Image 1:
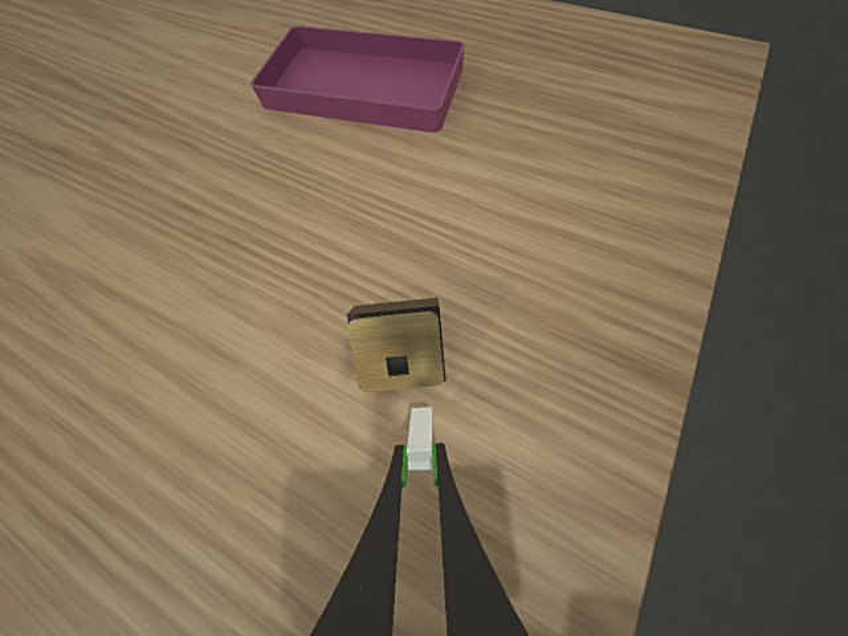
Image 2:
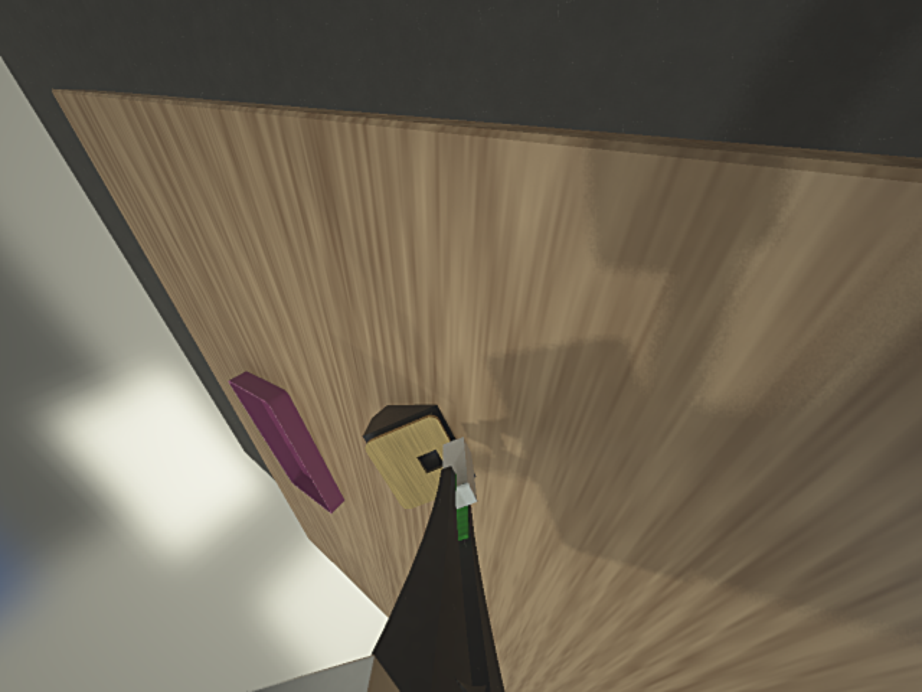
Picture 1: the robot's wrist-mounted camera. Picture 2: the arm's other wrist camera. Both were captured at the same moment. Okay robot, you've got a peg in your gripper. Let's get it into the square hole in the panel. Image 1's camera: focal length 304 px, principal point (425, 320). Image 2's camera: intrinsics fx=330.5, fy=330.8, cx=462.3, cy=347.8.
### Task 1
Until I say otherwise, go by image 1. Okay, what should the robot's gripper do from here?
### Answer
Swing the peg's tail end 2 deg right and 2 deg to the near side, pivoting on its tip. Twist it 3 deg counterclockwise, as seen from its tail end. Shift the peg 16.5 mm left and 20.4 mm to the near side. Then guide it straight in.
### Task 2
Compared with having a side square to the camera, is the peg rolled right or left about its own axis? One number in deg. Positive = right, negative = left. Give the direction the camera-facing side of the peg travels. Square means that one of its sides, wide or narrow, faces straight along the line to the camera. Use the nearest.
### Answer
-6
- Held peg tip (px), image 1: (422, 416)
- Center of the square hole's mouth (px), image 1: (397, 366)
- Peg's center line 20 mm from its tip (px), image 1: (420, 441)
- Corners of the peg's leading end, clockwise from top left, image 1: (411, 407), (432, 407), (432, 424), (413, 424)
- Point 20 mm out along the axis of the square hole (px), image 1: (394, 382)
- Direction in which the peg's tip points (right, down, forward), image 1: [0.03, -0.32, 0.95]
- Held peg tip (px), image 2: (457, 449)
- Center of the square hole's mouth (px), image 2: (431, 461)
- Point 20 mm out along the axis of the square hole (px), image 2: (427, 485)
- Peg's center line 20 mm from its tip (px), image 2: (459, 476)
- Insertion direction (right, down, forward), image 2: [0.00, -0.30, 0.95]
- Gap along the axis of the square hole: 18.1 mm
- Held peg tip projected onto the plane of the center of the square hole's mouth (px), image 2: (457, 429)
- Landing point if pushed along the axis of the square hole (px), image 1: (422, 398)
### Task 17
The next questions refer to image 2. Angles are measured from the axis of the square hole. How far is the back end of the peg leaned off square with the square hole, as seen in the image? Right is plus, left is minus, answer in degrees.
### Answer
3°
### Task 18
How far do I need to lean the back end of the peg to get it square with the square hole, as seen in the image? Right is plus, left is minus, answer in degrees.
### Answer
-3°
